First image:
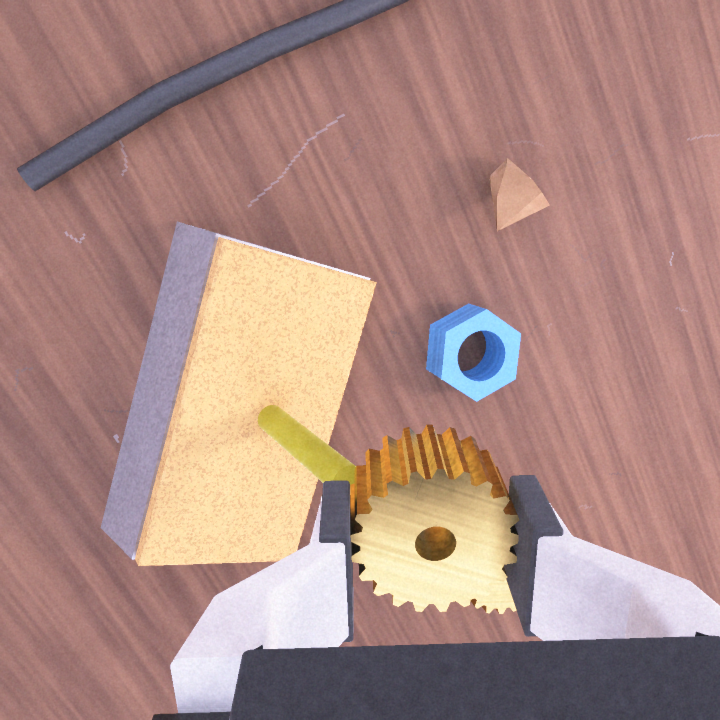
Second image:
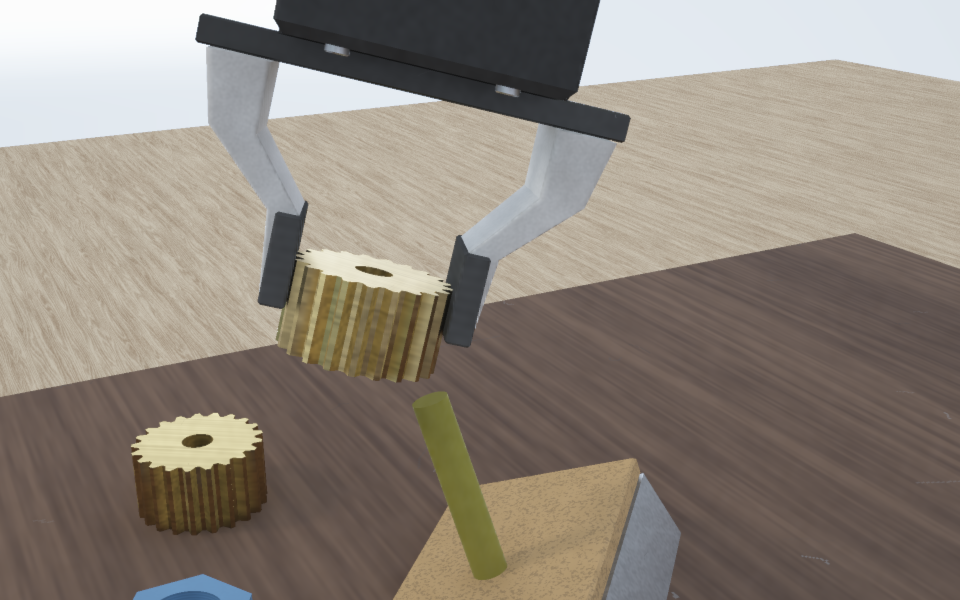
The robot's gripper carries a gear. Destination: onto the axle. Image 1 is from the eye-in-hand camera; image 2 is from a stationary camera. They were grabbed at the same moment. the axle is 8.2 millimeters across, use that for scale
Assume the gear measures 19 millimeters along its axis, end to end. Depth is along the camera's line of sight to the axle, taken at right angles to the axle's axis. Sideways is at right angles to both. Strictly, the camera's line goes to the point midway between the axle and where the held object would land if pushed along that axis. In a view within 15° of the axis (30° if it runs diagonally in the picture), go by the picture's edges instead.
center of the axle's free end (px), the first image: (347, 481)
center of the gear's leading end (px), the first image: (425, 492)
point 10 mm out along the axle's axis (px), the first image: (369, 499)
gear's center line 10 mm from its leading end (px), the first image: (430, 518)
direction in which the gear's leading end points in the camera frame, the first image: [-0.01, -0.36, 0.93]
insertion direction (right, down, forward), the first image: [-0.53, -0.28, 0.80]
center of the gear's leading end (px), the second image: (355, 355)
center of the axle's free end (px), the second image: (429, 399)
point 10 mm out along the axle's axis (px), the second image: (415, 358)
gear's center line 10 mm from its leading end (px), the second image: (365, 310)
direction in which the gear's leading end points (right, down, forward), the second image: [-0.23, 0.95, 0.19]
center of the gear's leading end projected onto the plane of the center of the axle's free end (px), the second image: (378, 417)
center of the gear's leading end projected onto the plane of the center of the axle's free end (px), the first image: (388, 465)
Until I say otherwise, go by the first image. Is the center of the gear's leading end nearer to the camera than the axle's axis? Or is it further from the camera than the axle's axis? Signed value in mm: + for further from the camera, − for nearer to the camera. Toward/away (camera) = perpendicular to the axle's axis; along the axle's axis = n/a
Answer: 8
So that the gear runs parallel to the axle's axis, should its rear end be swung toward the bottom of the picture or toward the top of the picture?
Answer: up
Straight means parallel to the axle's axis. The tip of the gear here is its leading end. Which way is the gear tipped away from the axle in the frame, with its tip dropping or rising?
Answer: rising
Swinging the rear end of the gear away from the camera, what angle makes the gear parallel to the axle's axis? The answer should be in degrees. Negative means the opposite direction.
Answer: 21.9
